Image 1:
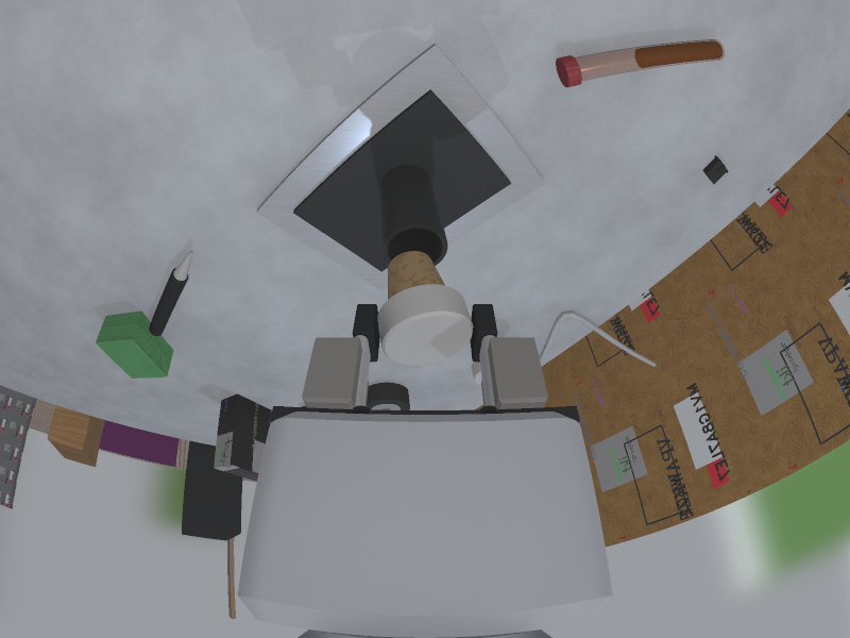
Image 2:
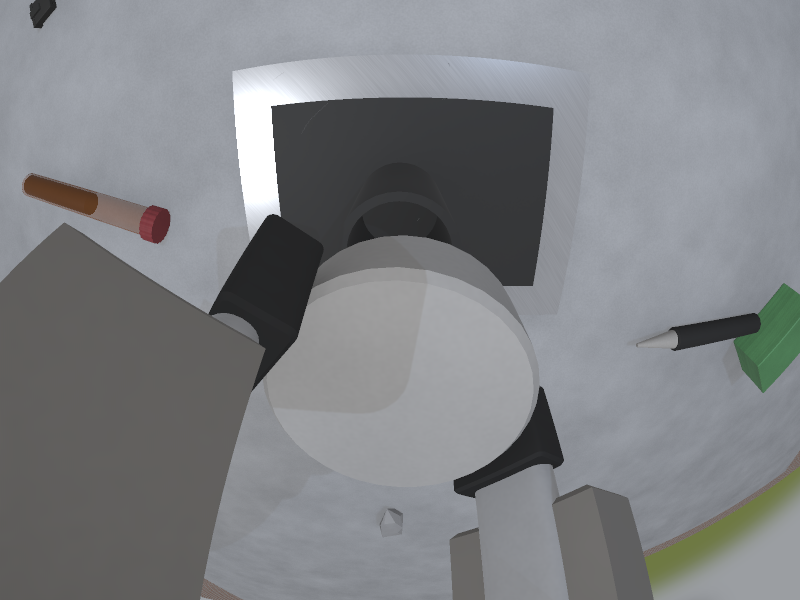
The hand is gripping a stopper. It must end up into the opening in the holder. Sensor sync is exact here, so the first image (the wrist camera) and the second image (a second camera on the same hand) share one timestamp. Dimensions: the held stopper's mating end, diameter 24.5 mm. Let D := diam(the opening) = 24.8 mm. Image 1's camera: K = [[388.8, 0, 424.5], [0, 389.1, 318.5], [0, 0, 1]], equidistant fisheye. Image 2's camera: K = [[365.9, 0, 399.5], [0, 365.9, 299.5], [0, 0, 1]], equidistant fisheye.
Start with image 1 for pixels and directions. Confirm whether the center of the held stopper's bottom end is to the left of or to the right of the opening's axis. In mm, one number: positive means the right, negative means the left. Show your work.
Leading end at (410, 267), opening at (415, 249)
Gap along the axis ≈ 11.2 mm
Pushed straight in, it lands at (407, 249)
Its miss has a component of 7.2 px to the left
Scale that way ≈ 2.27 px/mm
Offset = 7.2 / 2.27 = 3.2 mm
Final answer: -3.2
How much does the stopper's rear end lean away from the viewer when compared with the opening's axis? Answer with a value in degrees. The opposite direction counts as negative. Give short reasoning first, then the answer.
If it were straight, the stopper would be seen about 46° from end-on
It's seen about 47° from end-on
Its rear end leans 47 - 46 = 1° away from the viewer, so its leading end points toward the viewer
Final answer: 1
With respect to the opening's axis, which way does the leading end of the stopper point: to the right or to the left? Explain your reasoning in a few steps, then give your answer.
Leading end at (410, 267)
30 mm back along its center line: (424, 324)
If it were straight, that would be at (417, 325)
The difference has a component of 6.9 px to the right
At about 2.68 px/mm, that's 6.9 / 2.68 = 2.6 mm
Its rear end leans asin(2.6 / 30) = 5° that way, so its leading end points to the left
Final answer: Left
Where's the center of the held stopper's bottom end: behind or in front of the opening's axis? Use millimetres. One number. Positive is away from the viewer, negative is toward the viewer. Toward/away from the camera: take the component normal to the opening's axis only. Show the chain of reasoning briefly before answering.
Image 1: leading end at (410, 267), opening at (415, 249)
Image 2: leading end at (409, 283), opening at (399, 252)
Let g be the gap along the axis, d the offset away from image 1's camera, and s the offset to the right in image 1
s ≈ -3.2 mm
In image 1 it looks 7.1 mm out along the axis: 0.69 g + 0.72 d + 0.01 s = 7.1
In image 2 it looks 6.4 mm out along the axis: 0.37 g - 0.76 d - 0.53 s = 6.4
Solving: g = 11.1 mm, d = -0.8 mm
Final answer: -0.8
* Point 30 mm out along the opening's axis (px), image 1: (422, 302)
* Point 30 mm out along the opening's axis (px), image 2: (398, 322)
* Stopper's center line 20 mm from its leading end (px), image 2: (405, 332)
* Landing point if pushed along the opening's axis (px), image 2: (408, 262)
